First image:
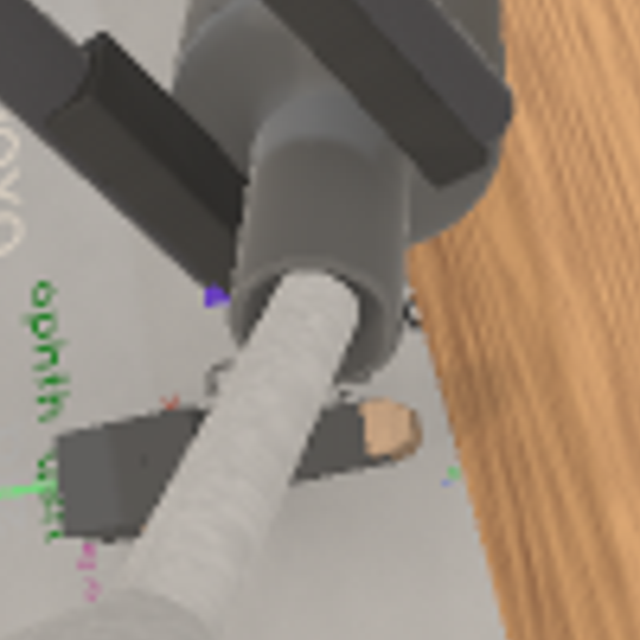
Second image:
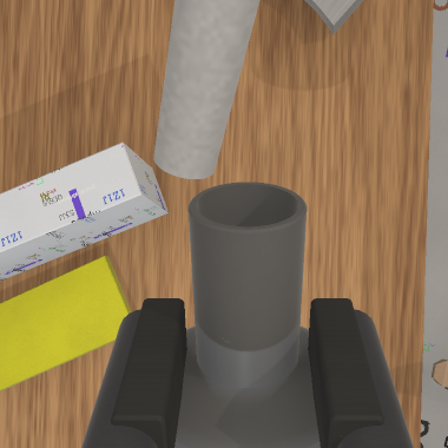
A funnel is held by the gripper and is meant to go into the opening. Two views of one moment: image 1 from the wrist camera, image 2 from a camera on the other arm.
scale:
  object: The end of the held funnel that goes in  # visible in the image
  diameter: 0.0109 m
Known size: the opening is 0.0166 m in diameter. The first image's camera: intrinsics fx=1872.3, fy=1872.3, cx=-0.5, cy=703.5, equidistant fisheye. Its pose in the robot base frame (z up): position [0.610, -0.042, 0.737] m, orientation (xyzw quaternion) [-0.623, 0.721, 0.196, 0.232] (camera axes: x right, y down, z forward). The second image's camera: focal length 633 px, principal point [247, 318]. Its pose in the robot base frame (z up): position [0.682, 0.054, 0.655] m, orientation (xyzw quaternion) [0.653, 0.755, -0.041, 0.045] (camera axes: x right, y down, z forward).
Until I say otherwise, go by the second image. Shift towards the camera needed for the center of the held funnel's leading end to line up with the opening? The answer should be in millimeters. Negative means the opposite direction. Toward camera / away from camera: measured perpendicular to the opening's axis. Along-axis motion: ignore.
-9
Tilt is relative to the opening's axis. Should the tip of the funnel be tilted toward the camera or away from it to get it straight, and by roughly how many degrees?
Toward the camera, 7°
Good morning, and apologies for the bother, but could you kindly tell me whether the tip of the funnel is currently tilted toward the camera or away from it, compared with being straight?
Away
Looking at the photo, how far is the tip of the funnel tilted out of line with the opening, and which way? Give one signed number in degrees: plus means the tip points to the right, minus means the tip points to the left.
-14°
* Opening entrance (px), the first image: [314, 326]
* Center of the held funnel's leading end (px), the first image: [318, 302]
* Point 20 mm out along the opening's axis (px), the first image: [299, 456]
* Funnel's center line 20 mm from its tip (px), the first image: [250, 443]
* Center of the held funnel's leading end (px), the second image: [184, 163]
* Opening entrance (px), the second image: [247, 204]
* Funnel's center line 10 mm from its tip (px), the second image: [198, 94]
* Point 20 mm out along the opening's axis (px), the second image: [247, 76]
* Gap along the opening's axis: 11 mm
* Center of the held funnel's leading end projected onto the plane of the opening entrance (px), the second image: [188, 231]
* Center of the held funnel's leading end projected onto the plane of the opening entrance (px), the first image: [325, 236]
